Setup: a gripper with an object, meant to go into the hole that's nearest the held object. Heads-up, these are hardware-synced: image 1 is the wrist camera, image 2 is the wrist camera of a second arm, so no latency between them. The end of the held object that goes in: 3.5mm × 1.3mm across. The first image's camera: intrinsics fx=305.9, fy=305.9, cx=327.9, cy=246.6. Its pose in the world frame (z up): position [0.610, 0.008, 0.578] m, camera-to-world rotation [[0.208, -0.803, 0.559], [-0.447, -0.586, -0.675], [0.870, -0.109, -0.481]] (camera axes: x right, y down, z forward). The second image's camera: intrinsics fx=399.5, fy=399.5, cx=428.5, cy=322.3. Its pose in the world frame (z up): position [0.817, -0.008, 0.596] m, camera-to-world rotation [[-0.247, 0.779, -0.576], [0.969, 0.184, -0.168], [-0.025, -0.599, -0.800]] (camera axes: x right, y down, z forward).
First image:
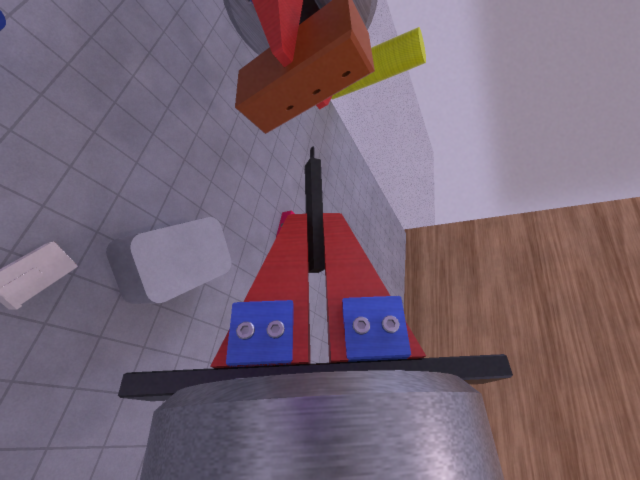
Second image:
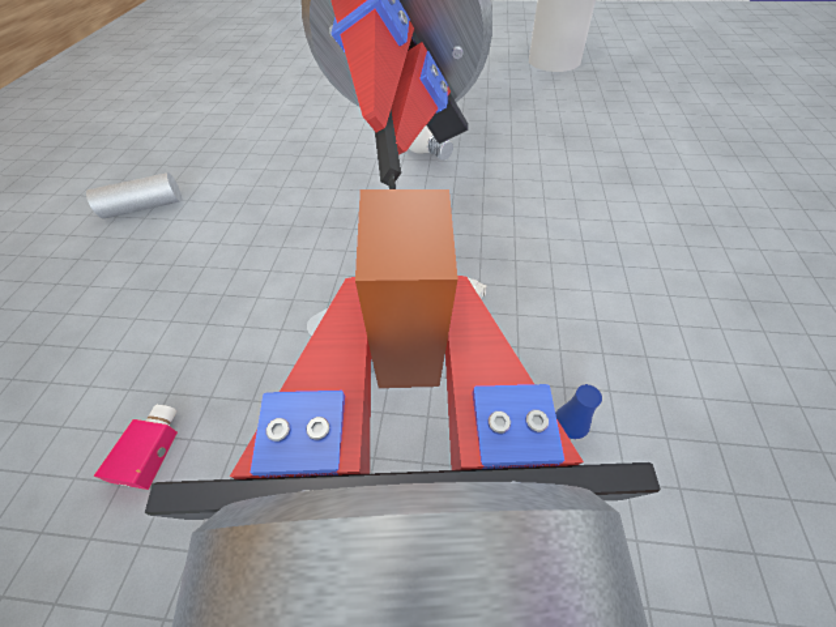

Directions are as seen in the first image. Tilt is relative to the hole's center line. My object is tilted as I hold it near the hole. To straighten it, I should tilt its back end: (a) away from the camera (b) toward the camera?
b
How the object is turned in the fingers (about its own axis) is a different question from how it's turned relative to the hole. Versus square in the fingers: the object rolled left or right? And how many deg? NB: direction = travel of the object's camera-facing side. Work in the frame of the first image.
Hard to tell from this view: probably between 3.0 degrees right and 32.0 degrees right. A closer look or another angle would help.
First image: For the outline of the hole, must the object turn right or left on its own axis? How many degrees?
Can't tell exactly from this view: probably between 9.0 degrees right and 38.0 degrees right. I'd look again from closer, or from another side.
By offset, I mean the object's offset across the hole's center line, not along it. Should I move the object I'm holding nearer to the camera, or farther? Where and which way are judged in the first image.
I should move it nearer.
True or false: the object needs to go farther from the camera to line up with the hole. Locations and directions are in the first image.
False
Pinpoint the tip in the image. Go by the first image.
[312, 148]
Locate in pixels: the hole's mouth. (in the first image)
[316, 92]
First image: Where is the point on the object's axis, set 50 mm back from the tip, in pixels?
[316, 267]
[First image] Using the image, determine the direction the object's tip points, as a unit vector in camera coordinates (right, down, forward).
[-0.04, -0.95, 0.30]
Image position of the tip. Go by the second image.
[392, 190]
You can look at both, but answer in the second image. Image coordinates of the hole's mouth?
[394, 254]
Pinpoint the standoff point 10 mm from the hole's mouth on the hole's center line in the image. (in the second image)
[394, 227]
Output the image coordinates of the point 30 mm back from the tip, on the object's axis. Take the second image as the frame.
[385, 137]
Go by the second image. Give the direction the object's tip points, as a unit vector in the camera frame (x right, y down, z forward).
[0.14, 0.83, -0.53]
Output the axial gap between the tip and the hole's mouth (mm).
29.2 mm
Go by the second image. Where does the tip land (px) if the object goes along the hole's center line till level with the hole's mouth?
[392, 261]
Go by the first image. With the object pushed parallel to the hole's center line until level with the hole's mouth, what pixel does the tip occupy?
[310, 96]
